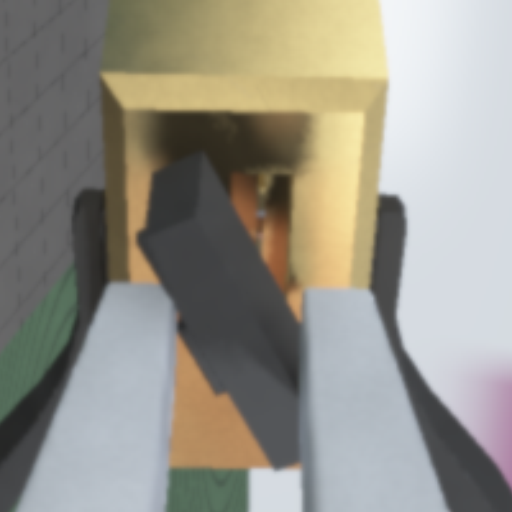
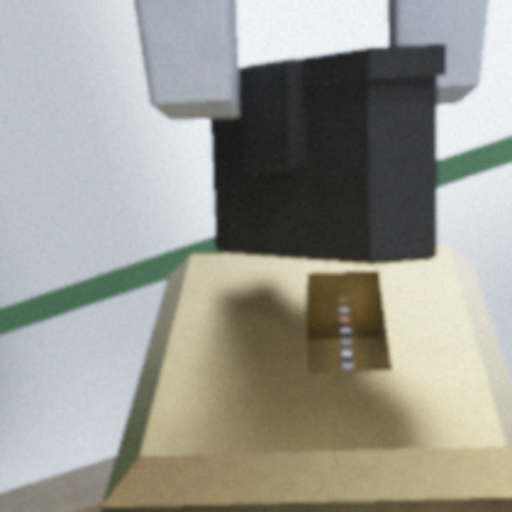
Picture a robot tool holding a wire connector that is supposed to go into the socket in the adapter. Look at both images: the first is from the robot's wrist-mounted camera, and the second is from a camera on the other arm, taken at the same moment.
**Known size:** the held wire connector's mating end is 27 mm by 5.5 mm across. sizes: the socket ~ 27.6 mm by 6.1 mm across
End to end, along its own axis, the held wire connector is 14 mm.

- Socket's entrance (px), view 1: (259,278)
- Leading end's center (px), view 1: (239,268)
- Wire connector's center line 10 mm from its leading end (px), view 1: (237,323)
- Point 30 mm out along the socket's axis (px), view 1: (260,506)
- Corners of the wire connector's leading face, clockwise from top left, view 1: (151,171), (202,148), (321,359), (273,377)
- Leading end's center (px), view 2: (317,256)
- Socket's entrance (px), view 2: (345,316)
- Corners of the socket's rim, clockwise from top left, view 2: (306,272), (379,269), (392,370), (305,373)
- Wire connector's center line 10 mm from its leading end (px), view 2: (314,121)
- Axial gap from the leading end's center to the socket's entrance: 3.6 mm
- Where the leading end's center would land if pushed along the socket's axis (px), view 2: (317,301)
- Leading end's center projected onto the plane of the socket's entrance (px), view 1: (239,244)
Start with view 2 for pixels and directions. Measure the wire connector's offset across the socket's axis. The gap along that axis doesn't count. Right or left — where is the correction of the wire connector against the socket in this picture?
Right
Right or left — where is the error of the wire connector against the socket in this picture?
Left
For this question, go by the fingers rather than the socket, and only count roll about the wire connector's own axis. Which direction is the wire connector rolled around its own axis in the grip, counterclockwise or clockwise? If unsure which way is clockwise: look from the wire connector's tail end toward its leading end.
Counterclockwise
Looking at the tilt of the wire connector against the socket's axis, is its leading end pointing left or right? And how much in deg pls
1° right
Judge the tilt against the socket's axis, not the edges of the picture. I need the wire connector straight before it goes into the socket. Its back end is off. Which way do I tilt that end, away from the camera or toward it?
Toward the camera.
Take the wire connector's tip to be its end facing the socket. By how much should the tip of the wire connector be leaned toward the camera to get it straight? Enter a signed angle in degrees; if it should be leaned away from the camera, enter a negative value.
-10°
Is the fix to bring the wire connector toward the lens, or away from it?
Toward the lens, 4.6 mm.
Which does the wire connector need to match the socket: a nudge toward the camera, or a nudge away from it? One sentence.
It needs a nudge toward the camera.
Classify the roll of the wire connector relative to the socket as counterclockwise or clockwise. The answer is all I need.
Counterclockwise
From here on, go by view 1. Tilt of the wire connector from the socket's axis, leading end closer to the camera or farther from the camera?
Farther
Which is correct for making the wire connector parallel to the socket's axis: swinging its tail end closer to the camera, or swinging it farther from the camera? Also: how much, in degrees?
10° farther
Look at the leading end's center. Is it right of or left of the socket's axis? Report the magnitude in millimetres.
2.0 mm left
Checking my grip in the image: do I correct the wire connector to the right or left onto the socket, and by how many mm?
Right, 2.0 mm
